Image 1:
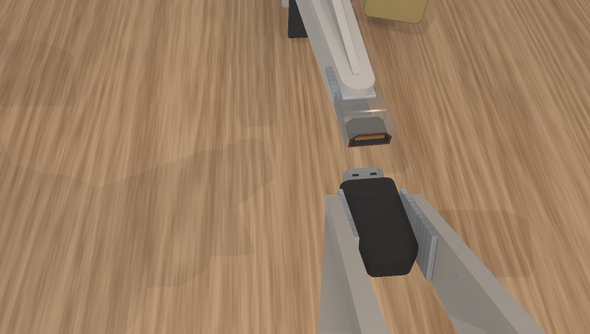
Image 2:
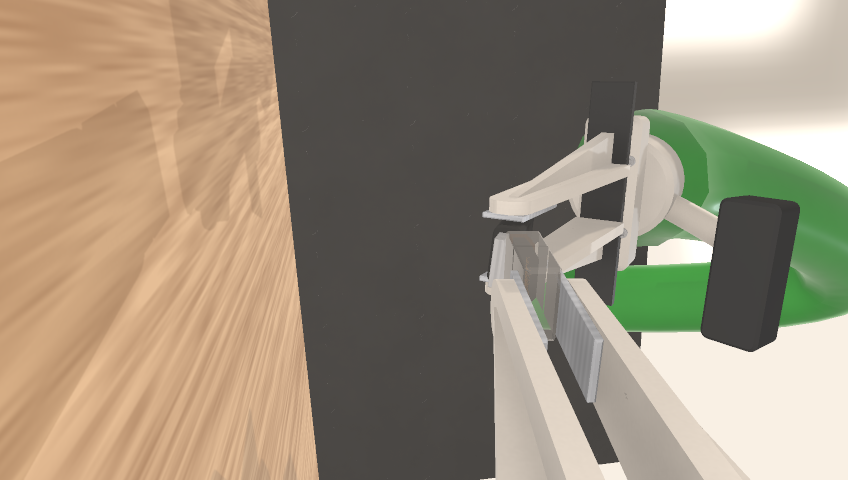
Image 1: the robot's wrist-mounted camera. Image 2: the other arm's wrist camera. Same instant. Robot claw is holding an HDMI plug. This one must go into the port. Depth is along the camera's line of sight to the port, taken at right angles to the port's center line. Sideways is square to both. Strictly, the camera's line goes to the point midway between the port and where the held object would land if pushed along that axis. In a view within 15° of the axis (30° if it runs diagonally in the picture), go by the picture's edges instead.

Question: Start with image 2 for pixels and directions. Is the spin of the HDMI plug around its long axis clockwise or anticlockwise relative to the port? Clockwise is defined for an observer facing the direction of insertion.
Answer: Anticlockwise

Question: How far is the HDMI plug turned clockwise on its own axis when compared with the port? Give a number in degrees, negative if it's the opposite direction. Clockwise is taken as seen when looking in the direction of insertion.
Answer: -4.8

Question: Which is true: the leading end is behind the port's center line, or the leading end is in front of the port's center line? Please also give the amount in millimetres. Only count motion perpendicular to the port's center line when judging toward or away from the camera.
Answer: 4 mm behind

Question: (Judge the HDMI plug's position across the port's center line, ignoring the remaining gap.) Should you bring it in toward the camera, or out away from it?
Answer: In toward the camera

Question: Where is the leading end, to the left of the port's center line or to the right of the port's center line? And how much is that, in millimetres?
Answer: 5 mm left

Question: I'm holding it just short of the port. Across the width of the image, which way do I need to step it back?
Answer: To the right.

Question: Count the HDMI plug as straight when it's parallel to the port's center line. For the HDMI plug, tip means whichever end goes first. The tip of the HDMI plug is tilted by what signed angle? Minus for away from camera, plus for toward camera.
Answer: +14.0°

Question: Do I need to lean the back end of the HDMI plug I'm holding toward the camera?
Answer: Yes.
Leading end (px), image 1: (362, 172)
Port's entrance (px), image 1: (370, 139)
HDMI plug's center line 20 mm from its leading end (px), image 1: (372, 209)
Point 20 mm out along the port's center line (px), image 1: (385, 184)
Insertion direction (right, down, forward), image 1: [-0.14, -0.79, 0.60]
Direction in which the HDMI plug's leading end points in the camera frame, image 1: [-0.03, -0.56, 0.83]
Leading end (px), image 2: (498, 264)
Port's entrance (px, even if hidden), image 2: (520, 263)
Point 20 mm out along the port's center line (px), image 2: (508, 236)
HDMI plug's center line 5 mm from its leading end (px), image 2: (501, 260)
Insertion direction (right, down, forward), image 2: [0.03, 0.35, -0.94]
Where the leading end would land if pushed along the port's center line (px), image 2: (505, 283)
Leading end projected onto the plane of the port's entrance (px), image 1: (354, 147)
